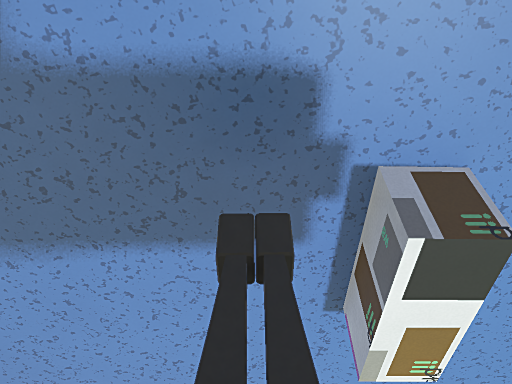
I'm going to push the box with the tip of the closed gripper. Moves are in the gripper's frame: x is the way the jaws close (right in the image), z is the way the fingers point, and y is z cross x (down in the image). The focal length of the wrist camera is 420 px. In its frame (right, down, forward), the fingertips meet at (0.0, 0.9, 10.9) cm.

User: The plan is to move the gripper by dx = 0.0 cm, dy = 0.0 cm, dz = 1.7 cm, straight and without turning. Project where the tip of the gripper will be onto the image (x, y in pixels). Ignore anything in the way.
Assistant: (254, 187)

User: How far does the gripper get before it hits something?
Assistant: All the way

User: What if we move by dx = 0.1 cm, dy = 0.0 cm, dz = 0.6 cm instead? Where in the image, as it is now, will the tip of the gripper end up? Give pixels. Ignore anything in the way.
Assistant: (259, 211)
